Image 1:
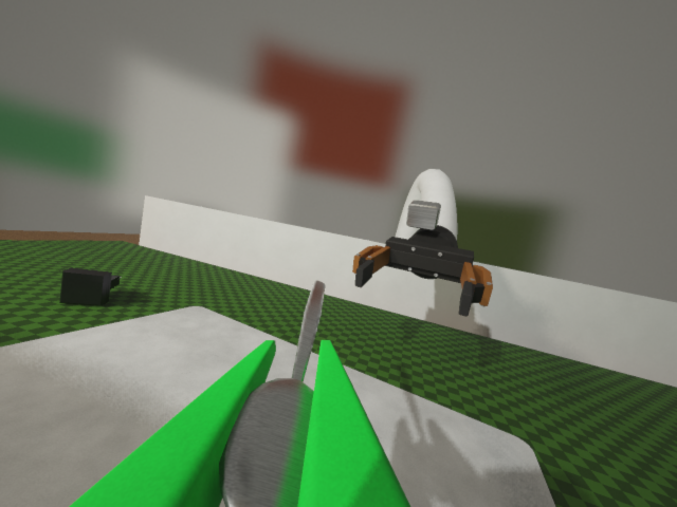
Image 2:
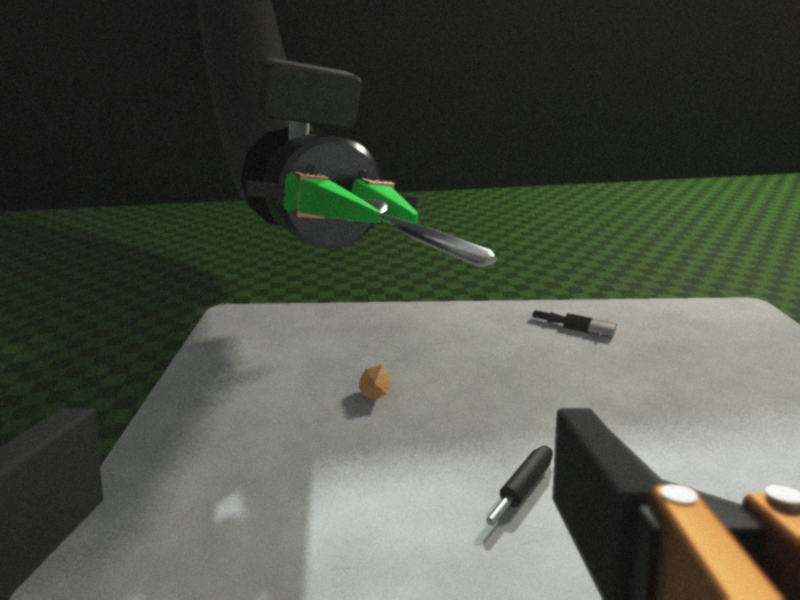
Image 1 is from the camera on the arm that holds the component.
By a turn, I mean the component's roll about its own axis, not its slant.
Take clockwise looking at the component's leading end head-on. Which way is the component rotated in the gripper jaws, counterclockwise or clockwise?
counterclockwise

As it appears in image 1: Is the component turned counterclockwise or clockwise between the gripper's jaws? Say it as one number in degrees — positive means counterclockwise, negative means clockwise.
-23
